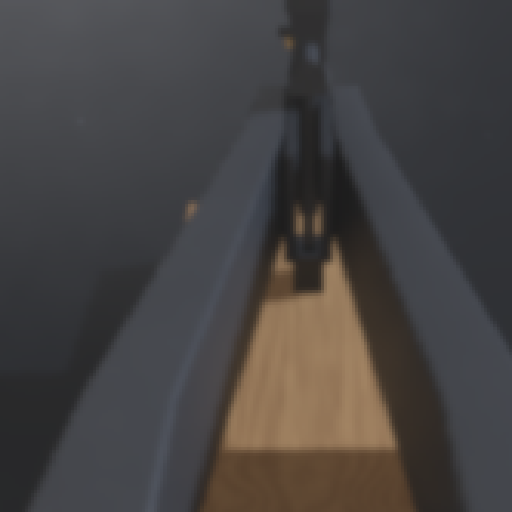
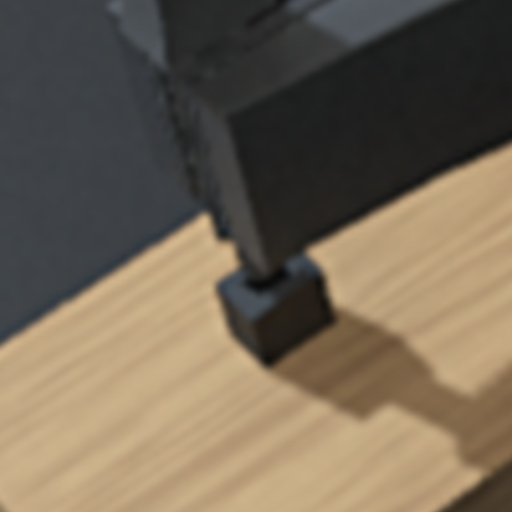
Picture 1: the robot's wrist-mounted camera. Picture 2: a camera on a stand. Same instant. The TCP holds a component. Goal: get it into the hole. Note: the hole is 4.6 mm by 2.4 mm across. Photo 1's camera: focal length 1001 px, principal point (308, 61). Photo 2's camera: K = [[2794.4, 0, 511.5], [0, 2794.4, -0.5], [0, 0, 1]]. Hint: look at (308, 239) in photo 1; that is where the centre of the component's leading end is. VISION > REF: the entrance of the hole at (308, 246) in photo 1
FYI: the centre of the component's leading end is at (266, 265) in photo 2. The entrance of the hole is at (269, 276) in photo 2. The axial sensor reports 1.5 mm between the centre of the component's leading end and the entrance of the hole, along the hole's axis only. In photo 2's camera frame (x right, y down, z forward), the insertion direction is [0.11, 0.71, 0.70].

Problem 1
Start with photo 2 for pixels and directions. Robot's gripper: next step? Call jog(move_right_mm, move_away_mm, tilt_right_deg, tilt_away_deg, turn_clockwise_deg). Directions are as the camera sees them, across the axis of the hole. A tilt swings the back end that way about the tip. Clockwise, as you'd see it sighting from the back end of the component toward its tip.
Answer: jog(0.0, 0.0, 0, 0, 0)
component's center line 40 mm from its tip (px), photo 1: (308, 33)
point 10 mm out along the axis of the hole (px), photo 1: (308, 198)
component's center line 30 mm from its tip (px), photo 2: (200, 24)
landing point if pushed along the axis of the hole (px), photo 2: (268, 276)
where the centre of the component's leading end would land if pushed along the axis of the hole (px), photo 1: (308, 246)
